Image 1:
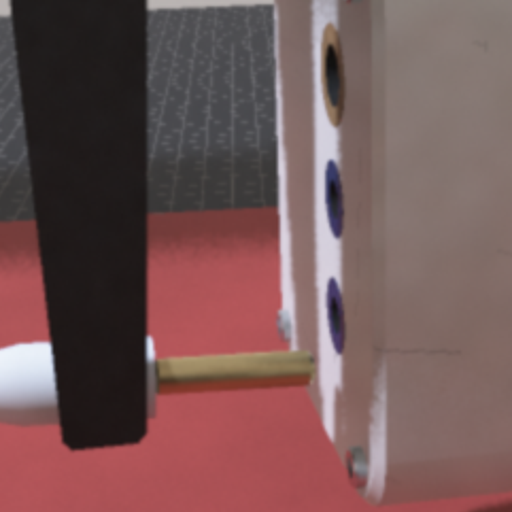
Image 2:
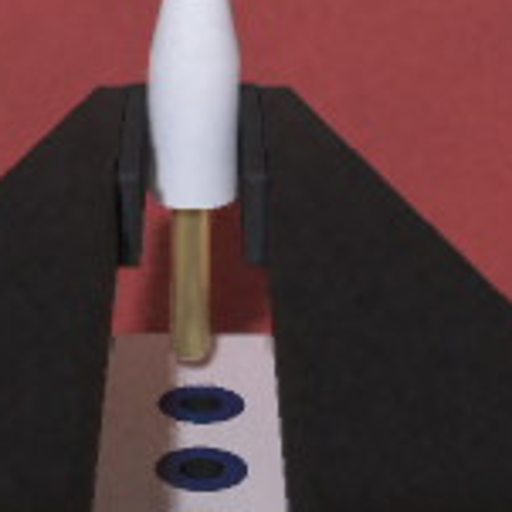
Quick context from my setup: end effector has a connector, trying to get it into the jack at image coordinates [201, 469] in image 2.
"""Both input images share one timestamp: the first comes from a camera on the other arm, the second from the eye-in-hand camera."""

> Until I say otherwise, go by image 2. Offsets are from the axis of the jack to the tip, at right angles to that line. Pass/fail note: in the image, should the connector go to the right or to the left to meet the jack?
To the right
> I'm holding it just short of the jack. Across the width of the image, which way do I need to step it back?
To the right.
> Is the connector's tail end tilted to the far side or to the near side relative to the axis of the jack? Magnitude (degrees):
Near side, 2°
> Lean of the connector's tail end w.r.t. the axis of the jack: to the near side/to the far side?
Near side
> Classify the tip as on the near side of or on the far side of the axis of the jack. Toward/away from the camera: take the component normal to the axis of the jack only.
Far side
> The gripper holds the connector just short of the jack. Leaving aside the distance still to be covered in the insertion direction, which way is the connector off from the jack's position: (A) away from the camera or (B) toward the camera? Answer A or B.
A
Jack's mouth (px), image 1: (334, 199)
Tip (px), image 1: (312, 367)
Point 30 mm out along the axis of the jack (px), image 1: (57, 221)
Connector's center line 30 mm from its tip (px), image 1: (43, 384)
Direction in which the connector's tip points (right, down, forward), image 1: [0.99, -0.05, 0.11]
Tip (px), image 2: (188, 353)
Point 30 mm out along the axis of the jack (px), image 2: (208, 167)
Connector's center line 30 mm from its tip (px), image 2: (194, 79)
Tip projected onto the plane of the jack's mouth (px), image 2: (188, 380)
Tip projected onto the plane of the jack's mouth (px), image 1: (339, 365)
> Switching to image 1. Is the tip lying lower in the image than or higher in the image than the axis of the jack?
Lower
